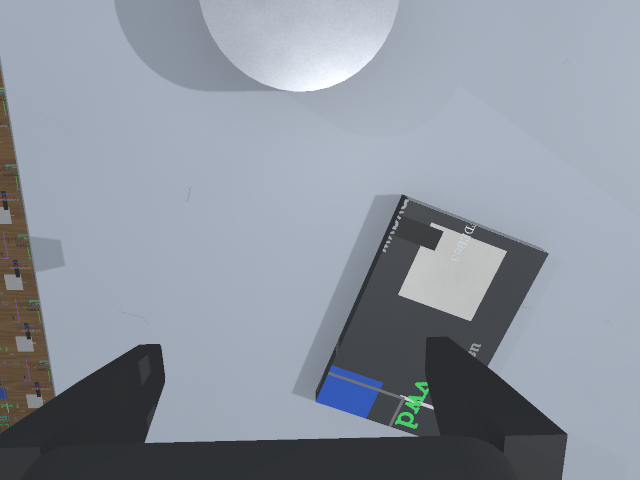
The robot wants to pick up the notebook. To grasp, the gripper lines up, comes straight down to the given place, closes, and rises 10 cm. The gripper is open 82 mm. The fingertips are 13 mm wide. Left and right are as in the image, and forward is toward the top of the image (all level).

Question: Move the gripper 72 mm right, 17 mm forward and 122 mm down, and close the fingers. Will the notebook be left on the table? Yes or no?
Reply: Yes

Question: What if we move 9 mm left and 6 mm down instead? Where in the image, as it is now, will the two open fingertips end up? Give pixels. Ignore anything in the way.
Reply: [141, 352] and [394, 345]

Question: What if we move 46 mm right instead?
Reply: [309, 361] and [571, 355]
